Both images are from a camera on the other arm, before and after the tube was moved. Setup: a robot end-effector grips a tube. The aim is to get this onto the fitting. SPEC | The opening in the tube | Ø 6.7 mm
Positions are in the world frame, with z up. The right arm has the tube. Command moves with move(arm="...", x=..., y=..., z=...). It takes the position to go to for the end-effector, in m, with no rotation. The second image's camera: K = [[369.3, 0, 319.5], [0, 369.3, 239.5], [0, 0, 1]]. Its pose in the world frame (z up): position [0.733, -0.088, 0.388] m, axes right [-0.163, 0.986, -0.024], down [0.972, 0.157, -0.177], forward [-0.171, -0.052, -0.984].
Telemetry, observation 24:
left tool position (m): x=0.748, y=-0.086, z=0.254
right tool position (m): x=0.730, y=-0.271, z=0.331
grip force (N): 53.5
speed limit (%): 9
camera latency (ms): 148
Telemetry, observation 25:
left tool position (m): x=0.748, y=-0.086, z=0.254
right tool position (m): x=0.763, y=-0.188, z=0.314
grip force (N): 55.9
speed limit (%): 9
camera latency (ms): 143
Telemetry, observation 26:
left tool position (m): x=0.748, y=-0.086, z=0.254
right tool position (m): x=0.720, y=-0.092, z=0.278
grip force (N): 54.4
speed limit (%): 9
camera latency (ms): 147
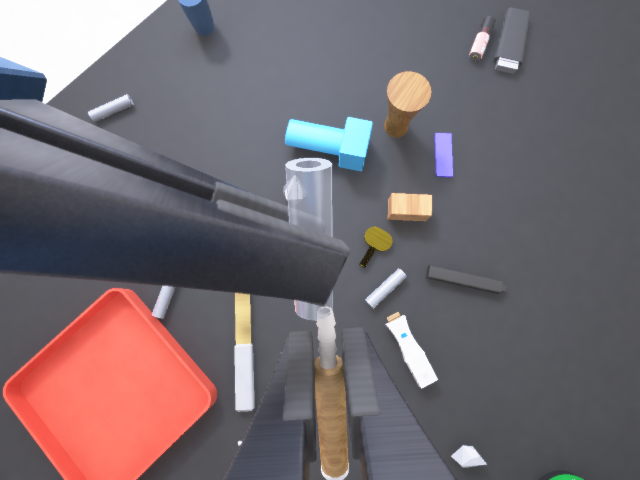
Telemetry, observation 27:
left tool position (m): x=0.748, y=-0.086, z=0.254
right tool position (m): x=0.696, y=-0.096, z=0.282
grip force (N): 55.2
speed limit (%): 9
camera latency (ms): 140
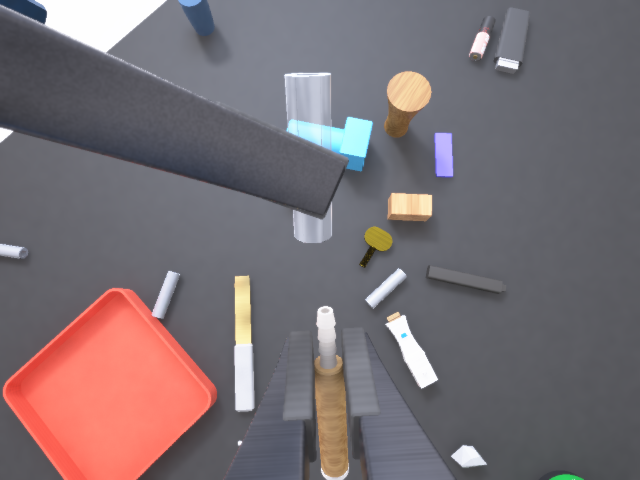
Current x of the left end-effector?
0.748
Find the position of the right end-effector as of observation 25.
x=0.763, y=-0.188, z=0.314
